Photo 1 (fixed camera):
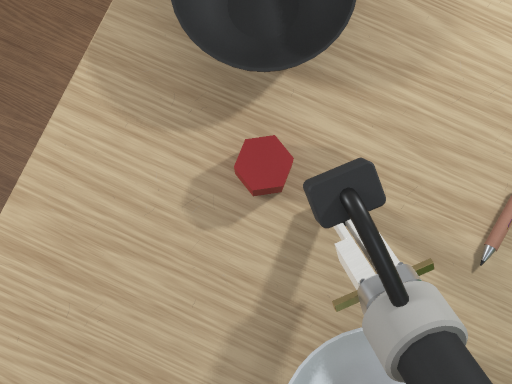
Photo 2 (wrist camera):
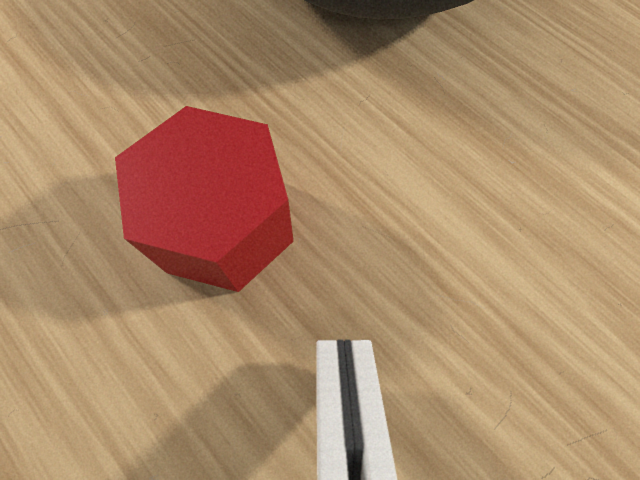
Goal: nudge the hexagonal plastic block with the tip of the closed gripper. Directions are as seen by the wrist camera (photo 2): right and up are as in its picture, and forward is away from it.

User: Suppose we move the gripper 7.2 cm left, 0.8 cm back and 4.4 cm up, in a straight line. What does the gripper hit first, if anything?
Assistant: The hexagonal plastic block
